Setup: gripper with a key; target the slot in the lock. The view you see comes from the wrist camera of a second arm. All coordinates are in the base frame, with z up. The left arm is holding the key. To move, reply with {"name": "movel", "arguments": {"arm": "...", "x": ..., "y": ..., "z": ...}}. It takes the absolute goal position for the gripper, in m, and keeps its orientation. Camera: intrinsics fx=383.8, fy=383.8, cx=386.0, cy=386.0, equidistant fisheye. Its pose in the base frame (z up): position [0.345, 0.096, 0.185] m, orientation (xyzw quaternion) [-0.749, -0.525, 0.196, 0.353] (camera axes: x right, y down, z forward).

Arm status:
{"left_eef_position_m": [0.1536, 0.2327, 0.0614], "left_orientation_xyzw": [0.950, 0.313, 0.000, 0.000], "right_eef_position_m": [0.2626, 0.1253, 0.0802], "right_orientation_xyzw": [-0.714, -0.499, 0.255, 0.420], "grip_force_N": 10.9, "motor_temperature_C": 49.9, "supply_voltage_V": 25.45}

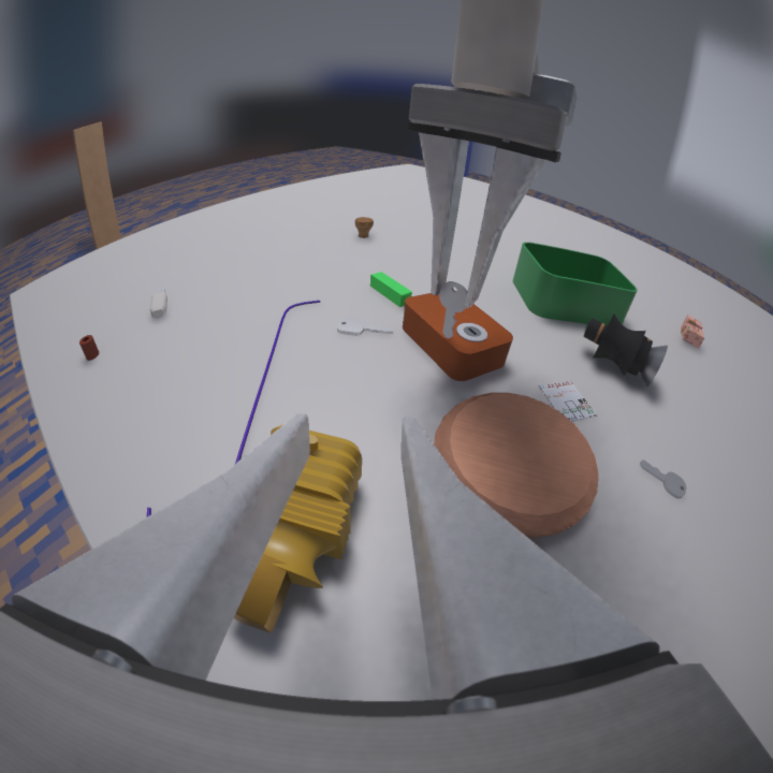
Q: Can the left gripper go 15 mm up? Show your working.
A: Now at [0.1536, 0.2327, 0.0614]
Move by [0.0000, 0.0000, 0.0150]
x: 0.1536 + 0.0000 = 0.1536
y: 0.2327 + 0.0000 = 0.2327
z: 0.0614 + 0.0150 = 0.0764
So: {"name": "movel", "arguments": {"arm": "left", "x": 0.1536, "y": 0.2327, "z": 0.0764}}
